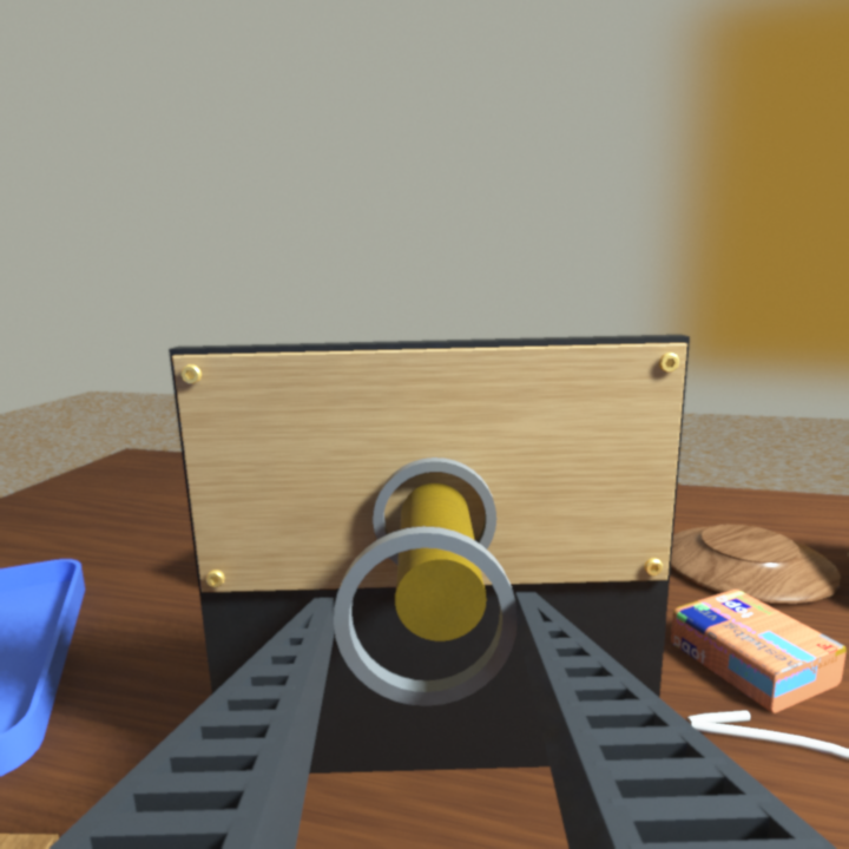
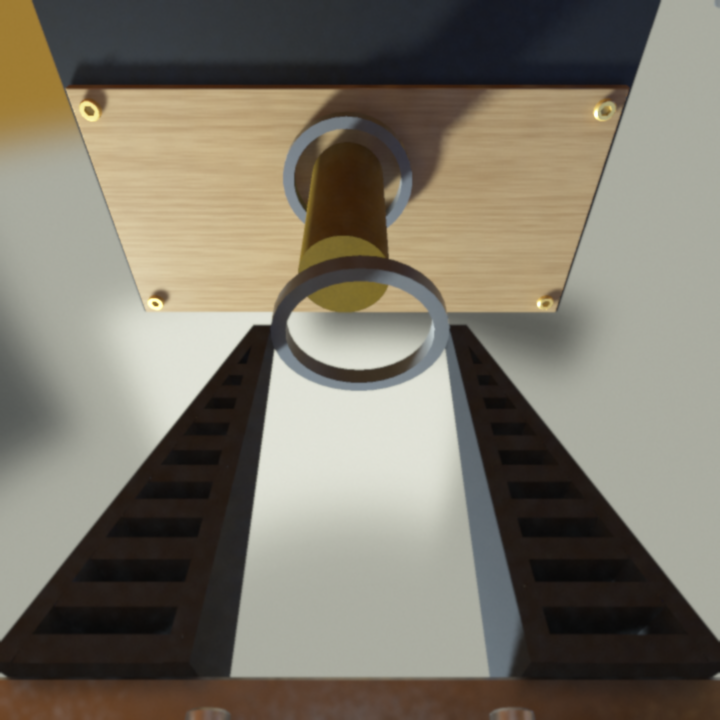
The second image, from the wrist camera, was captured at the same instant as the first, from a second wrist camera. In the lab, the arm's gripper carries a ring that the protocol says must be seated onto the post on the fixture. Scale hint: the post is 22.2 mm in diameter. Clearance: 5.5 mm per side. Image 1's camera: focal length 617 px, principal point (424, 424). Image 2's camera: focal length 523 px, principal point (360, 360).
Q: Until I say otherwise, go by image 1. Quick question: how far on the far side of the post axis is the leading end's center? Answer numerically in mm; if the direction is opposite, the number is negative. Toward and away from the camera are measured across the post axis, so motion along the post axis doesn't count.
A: -4.6
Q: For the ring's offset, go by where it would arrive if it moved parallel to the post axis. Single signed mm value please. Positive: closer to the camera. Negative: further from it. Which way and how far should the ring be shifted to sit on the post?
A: -4.6
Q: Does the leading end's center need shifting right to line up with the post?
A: yes
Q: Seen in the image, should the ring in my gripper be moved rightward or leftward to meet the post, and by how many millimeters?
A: Rightward, 3.7 mm
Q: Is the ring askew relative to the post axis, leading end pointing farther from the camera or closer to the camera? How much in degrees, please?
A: farther, 6°
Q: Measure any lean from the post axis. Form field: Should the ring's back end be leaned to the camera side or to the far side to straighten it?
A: The back end should be leaned 6° to the far side.
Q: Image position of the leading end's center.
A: (425, 612)
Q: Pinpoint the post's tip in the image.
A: (440, 600)
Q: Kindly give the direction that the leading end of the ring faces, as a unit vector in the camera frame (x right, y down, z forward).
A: [0.00, -0.15, 0.99]
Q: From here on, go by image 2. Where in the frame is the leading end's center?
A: (359, 323)
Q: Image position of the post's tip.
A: (344, 276)
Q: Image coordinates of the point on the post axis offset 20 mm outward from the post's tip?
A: (342, 331)
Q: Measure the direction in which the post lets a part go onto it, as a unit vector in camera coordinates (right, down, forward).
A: [0.00, -0.69, 0.72]
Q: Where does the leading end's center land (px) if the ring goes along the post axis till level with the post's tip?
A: (359, 291)
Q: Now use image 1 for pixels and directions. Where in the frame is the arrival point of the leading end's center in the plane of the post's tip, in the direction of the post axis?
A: (424, 584)
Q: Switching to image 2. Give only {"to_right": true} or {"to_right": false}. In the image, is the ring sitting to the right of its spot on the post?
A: {"to_right": true}
